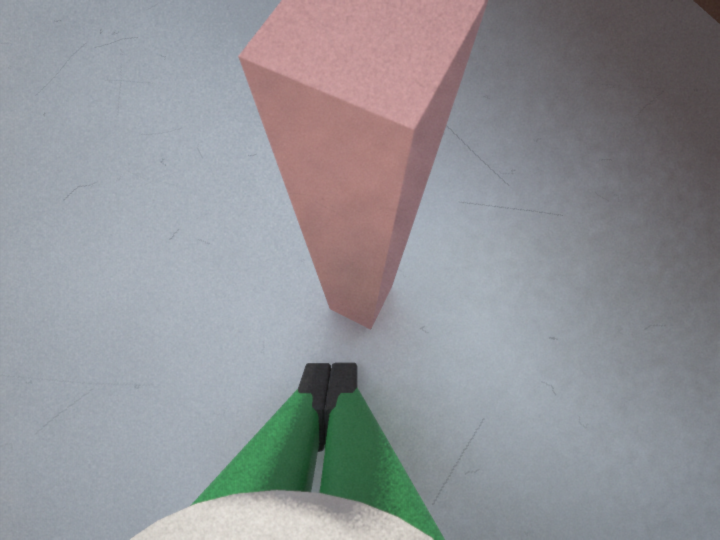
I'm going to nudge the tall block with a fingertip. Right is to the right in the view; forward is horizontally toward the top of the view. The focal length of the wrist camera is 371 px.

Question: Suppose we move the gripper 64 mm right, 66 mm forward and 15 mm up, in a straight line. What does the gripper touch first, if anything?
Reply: The tall block

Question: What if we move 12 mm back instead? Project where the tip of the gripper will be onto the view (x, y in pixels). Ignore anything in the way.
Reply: (330, 414)
